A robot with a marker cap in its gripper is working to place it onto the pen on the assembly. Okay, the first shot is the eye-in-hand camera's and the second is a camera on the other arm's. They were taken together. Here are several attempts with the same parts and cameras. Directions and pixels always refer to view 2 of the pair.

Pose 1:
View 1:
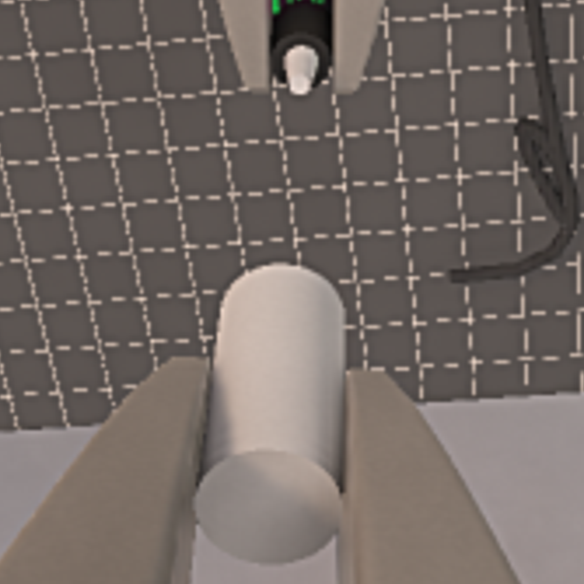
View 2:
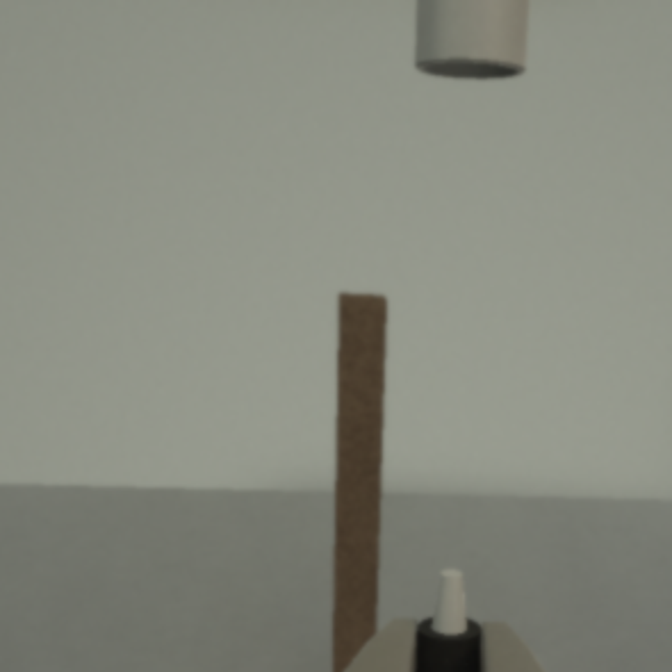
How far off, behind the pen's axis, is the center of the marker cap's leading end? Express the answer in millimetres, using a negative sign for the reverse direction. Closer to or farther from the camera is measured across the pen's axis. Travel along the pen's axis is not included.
-2

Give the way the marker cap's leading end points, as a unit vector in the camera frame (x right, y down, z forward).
[-0.03, 0.95, 0.31]

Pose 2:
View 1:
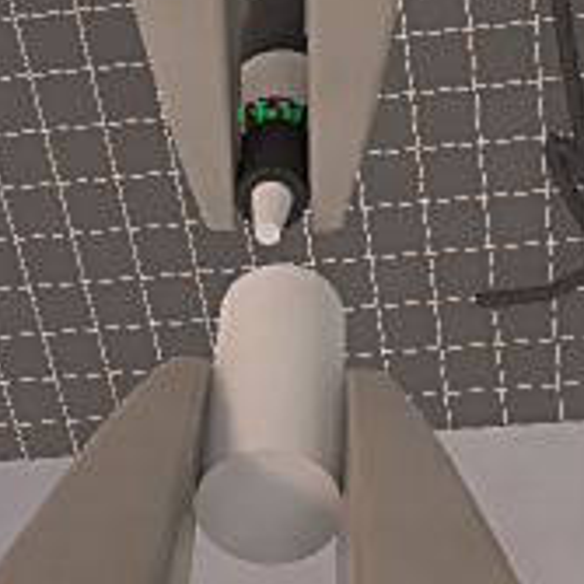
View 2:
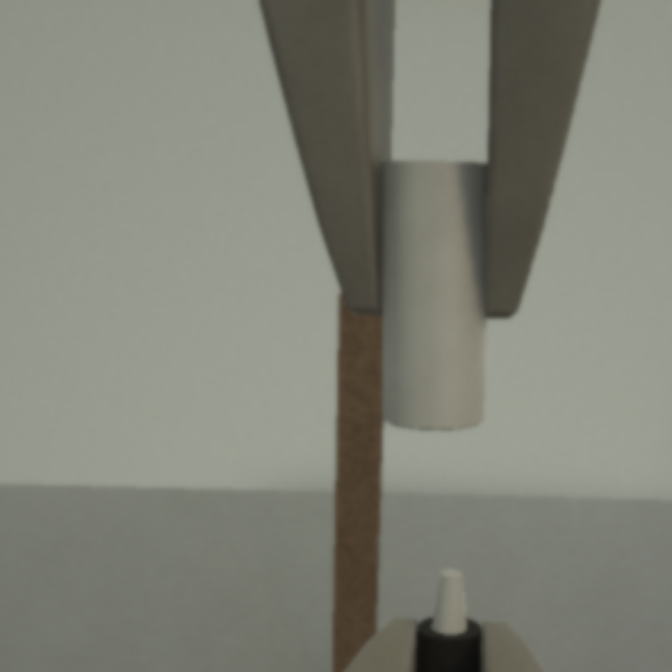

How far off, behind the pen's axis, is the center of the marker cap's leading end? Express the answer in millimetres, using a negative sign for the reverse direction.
-4

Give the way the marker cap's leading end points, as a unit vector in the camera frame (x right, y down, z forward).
[-0.02, 0.94, 0.34]

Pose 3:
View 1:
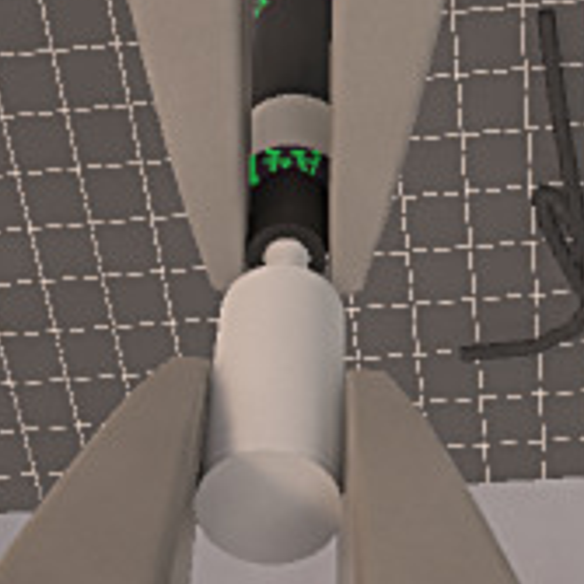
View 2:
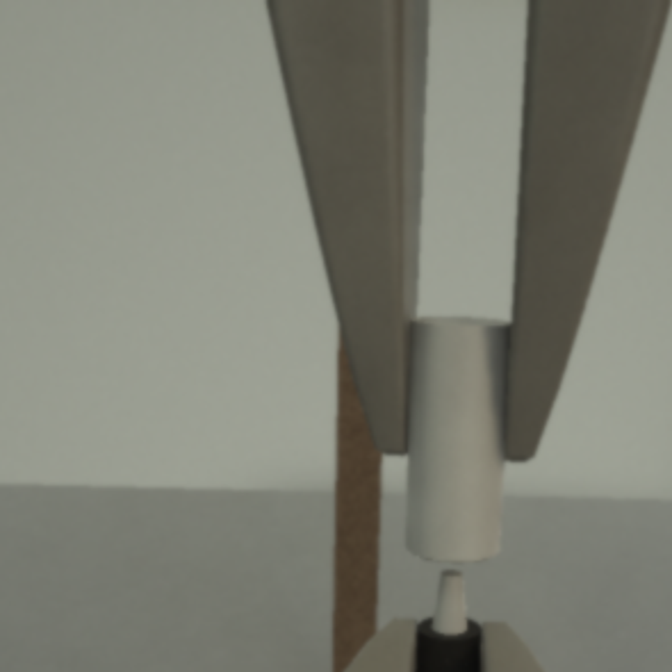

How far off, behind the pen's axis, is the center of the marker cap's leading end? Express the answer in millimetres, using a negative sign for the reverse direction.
0

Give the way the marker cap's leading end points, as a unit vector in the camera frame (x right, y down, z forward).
[-0.03, 0.95, 0.31]
